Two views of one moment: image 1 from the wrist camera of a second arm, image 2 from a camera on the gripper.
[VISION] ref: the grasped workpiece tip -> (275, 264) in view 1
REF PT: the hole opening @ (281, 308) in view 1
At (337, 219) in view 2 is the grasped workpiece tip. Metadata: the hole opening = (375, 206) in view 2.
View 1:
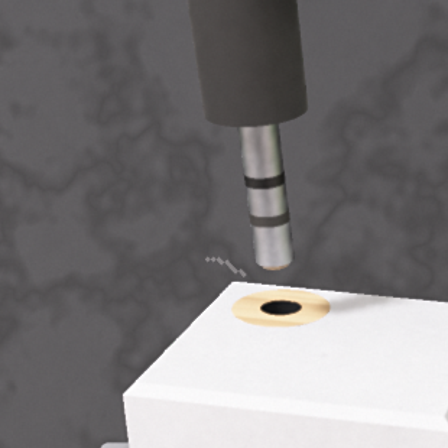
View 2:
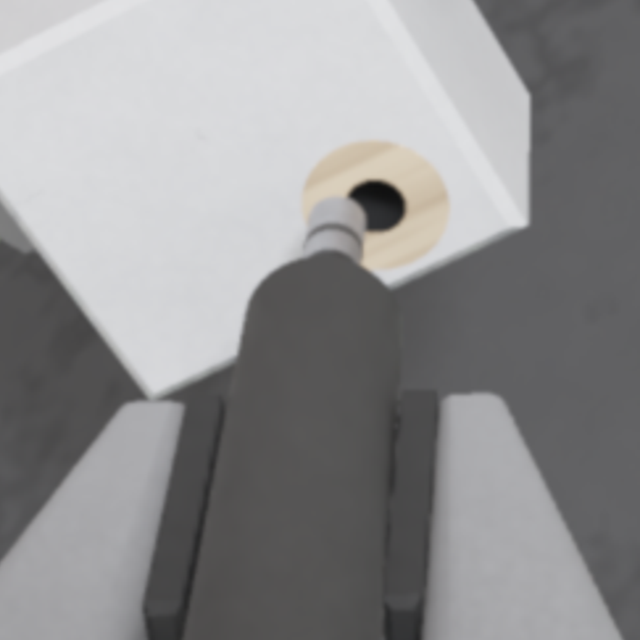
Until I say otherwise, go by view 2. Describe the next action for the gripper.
Swing the grasped workpiece's rear end 4 deg farther from the camera, pivoting on its tip. Shift the grasped workpiece 2 mm right and 2 mm farther from the camera. Then slide it straight in.
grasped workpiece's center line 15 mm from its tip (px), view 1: (254, 99)
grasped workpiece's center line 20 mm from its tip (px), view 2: (317, 379)
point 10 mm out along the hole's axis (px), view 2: (366, 288)
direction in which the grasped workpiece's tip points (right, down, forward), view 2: [-0.04, -0.49, 0.87]
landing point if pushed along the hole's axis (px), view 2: (343, 176)
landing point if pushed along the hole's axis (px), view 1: (278, 319)
